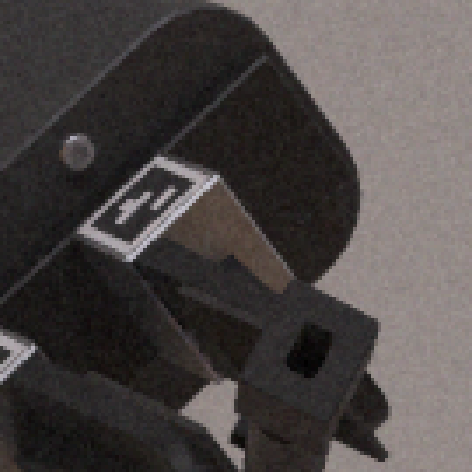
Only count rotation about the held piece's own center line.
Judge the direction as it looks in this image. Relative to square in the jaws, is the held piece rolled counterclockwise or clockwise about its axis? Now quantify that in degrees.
18° counterclockwise

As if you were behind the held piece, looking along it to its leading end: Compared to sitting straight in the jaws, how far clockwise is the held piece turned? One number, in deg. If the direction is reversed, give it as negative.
18

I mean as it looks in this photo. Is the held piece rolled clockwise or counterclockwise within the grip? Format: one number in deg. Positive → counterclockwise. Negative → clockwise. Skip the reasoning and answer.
18

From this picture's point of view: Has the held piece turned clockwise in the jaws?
no
